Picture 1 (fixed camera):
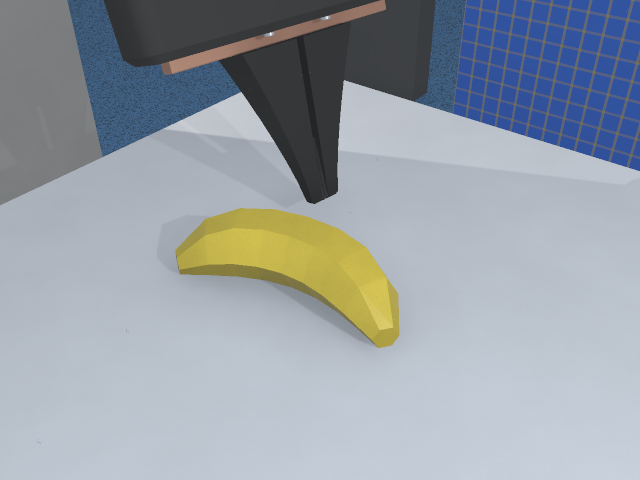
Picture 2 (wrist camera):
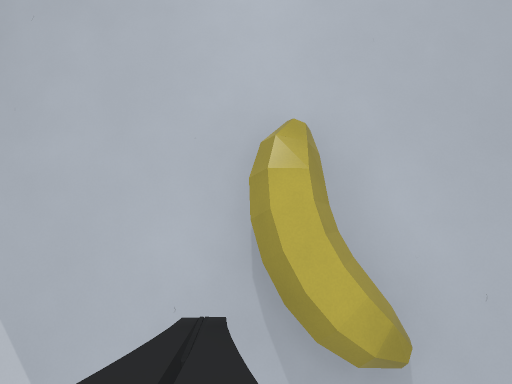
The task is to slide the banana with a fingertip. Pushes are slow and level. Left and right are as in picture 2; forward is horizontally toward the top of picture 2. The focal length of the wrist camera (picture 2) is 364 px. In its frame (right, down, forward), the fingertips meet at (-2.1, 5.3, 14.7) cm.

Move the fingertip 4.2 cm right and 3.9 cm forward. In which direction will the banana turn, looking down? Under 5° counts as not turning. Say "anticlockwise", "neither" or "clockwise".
clockwise

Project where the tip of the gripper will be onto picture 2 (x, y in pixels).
(304, 225)
